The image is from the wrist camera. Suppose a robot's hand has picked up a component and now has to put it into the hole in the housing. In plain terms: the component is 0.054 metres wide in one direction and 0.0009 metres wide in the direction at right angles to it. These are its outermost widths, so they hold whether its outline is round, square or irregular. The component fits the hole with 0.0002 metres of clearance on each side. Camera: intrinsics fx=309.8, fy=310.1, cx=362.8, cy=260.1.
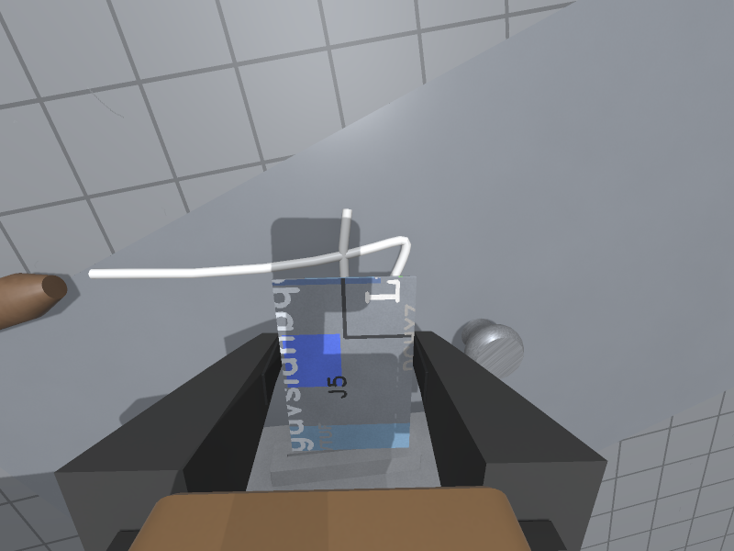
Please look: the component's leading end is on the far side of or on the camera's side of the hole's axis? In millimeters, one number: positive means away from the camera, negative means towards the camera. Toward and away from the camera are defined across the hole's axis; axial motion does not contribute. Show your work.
Tip at (350, 448), hole at (346, 448)
Gap along the axis ≈ 0.4 mm
Pushed straight in, it lands at (350, 449)
Its miss has a component of 0.6 px towards the camera
Scale that way ≈ 1.91 px/mm
Offset = 0.6 / 1.91 = 0.3 mm
Answer: -0.3

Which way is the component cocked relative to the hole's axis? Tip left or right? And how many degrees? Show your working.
Tip at (350, 448)
50 mm back along its center line: (347, 358)
If it were straight, that would be at (348, 357)
The difference has a component of 1.1 px left
At about 2.42 px/mm, that's 1.1 / 2.42 = 0.5 mm
Its tail end leans asin(0.5 / 50) = 1° that way, so its tip points right
Answer: right, 1 degree

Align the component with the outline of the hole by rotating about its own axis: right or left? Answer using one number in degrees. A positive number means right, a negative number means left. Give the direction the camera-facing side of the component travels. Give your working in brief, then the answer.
Across its tip, its midline runs from (295, 450) to (405, 447)
Matched to the hole, that would run from (294, 455) to (404, 442)
So it's rolled about 5° left
Answer: 5

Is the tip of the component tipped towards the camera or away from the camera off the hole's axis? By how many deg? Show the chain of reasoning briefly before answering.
If it were straight, the component would be seen about 41° from end-on
It's seen about 40° from end-on
Its tail end leans 41 - 40 = 1° towards the camera, so its tip points away from the camera
Answer: away, 1 degree

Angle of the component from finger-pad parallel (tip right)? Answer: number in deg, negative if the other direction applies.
1

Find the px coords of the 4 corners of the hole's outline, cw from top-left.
(289, 453), (401, 441), (402, 444), (289, 456)

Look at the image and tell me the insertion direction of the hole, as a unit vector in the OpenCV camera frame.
[0.01, 0.95, 0.31]

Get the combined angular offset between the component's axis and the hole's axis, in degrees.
1 degree
